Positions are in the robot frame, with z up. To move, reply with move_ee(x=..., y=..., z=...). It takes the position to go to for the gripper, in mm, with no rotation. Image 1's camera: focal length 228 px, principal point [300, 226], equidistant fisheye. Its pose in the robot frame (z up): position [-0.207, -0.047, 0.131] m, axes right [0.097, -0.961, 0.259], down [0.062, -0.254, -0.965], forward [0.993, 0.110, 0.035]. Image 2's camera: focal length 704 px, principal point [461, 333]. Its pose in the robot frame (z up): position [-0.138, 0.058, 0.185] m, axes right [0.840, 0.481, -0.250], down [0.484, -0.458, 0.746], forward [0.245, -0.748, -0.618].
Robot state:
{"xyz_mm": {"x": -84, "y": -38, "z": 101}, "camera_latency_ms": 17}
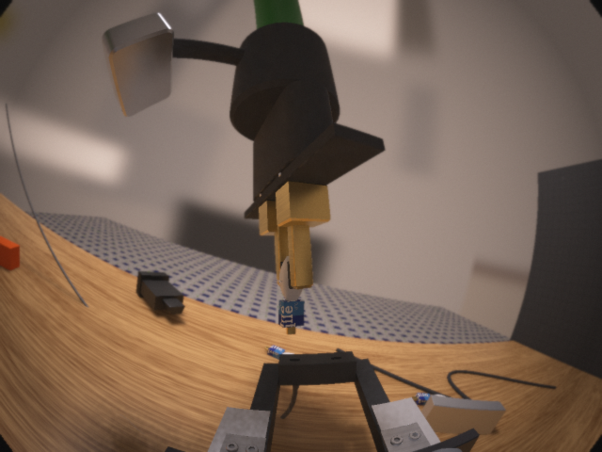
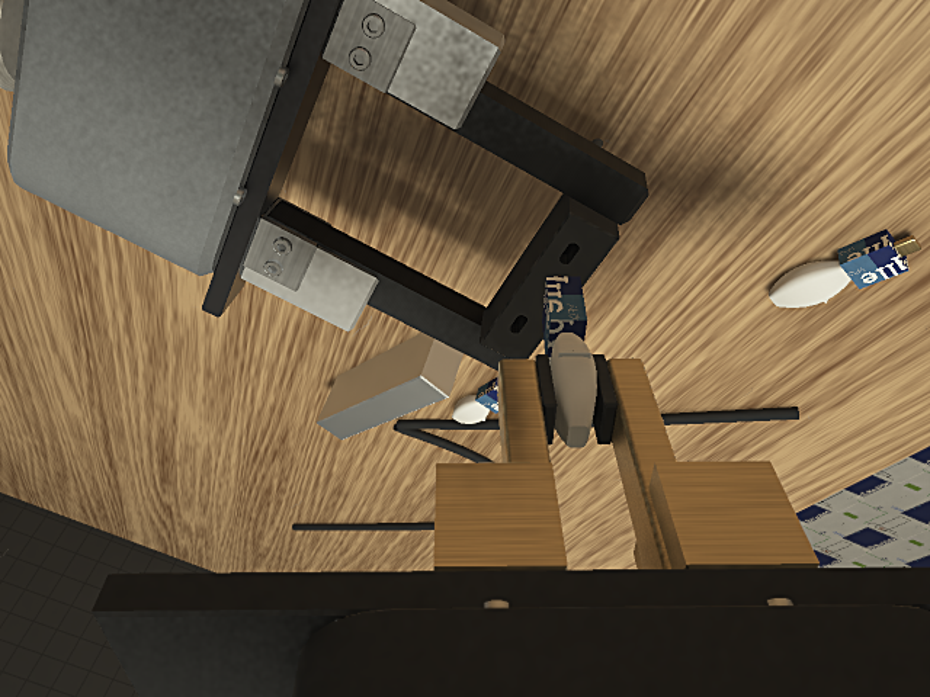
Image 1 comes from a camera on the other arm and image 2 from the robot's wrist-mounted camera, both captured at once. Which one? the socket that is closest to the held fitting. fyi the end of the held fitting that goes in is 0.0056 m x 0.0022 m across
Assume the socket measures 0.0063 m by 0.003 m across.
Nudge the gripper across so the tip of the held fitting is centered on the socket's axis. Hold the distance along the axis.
move_ee(x=-80, y=-39, z=101)
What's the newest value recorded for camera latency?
17 ms
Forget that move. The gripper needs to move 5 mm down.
move_ee(x=-84, y=-38, z=96)
